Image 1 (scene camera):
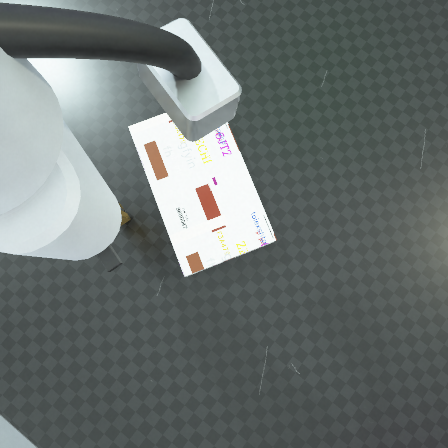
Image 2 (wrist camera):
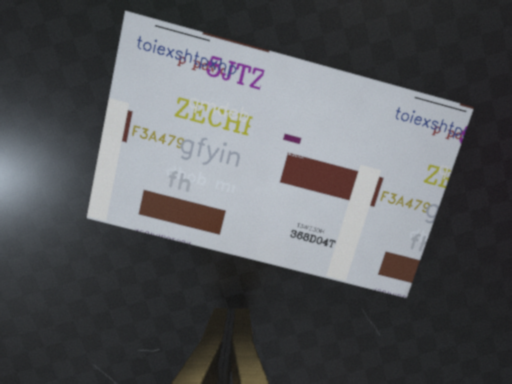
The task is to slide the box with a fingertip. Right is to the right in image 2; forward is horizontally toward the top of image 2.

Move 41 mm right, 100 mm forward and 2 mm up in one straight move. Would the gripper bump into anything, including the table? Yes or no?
Yes

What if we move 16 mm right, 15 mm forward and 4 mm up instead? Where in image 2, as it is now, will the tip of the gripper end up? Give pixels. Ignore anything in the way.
[264, 296]

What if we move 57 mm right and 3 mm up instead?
[353, 325]
